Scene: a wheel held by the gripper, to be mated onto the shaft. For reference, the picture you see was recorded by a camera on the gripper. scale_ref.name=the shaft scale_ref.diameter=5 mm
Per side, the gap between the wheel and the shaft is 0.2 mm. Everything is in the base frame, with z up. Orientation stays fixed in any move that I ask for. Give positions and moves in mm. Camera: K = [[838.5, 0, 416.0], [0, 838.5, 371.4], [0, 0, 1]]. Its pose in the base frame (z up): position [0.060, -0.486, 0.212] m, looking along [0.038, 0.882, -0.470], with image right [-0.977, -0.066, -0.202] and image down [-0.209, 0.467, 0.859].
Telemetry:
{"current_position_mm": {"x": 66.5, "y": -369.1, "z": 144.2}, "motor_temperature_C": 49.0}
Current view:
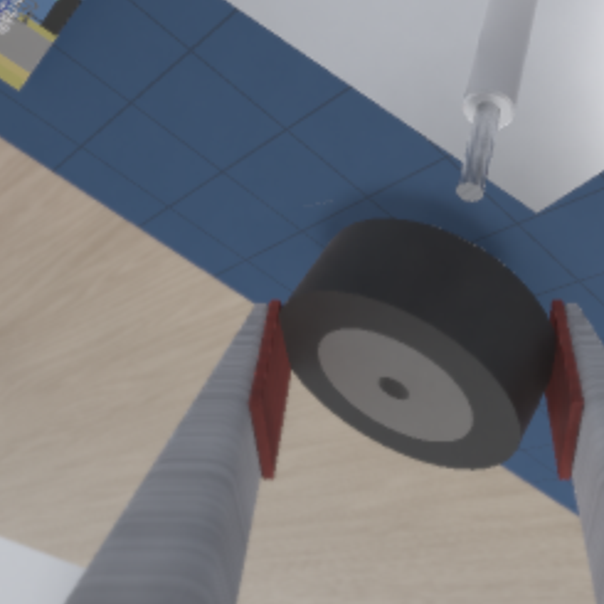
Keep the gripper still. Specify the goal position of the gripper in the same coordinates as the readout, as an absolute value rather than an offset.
{"x": 66.5, "y": -369.1, "z": 144.2}

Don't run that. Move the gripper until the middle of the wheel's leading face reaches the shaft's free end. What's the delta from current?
{"x": -0.5, "y": 4.7, "z": -30.1}
